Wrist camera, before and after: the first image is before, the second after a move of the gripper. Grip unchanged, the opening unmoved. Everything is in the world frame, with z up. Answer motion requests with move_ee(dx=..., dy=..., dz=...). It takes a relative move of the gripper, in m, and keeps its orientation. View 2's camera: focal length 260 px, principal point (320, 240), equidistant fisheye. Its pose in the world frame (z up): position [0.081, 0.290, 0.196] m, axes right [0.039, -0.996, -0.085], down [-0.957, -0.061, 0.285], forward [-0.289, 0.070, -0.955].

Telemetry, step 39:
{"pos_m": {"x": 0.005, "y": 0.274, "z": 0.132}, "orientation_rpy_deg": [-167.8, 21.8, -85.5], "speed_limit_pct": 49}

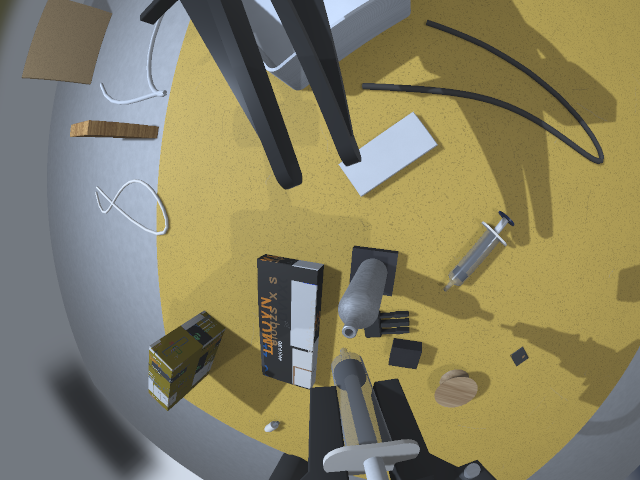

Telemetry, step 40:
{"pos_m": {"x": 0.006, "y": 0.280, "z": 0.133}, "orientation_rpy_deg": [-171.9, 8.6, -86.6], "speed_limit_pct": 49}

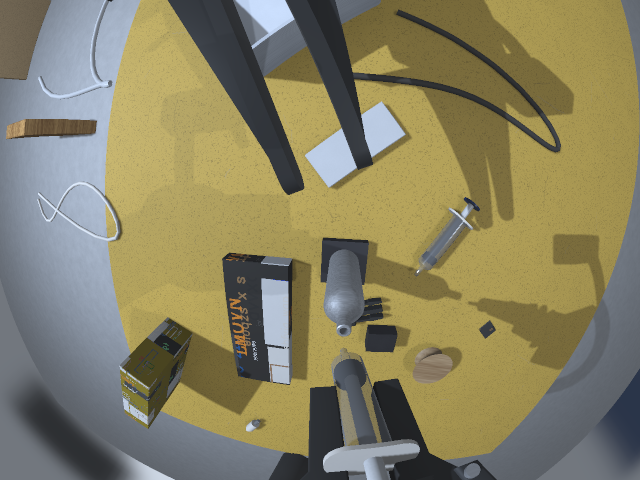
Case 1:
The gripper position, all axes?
{"x": 0.006, "y": 0.280, "z": 0.133}
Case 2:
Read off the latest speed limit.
49%
